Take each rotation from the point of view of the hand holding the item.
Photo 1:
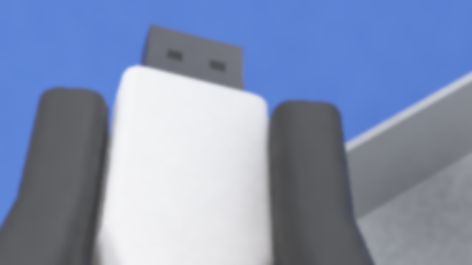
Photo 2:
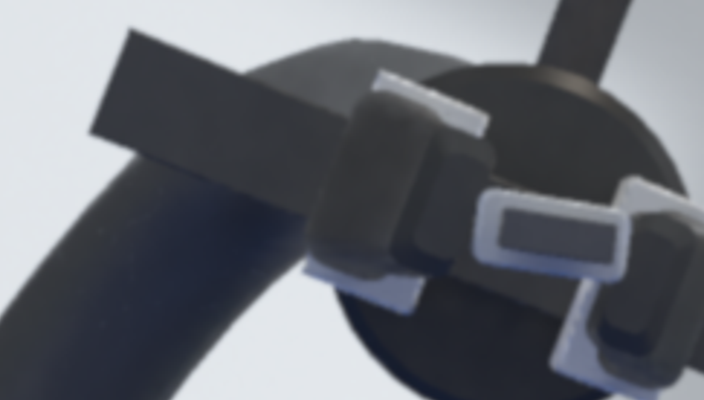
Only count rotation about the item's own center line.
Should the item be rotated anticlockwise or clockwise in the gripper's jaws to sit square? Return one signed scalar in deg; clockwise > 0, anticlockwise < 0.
-13
